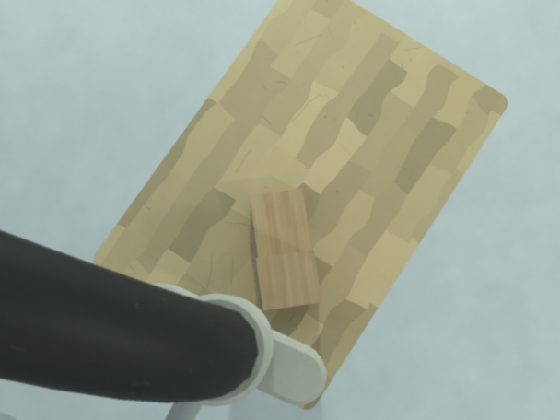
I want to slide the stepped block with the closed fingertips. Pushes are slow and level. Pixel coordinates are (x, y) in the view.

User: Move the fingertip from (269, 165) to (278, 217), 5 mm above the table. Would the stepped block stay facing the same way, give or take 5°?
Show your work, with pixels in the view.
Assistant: In the view, it goes mostly down.
The center of mass is at (286, 264).
The push's line passes through the center of mass.
Pushing down, through the center of mass, slides it with almost no turn.
Answer: Yes
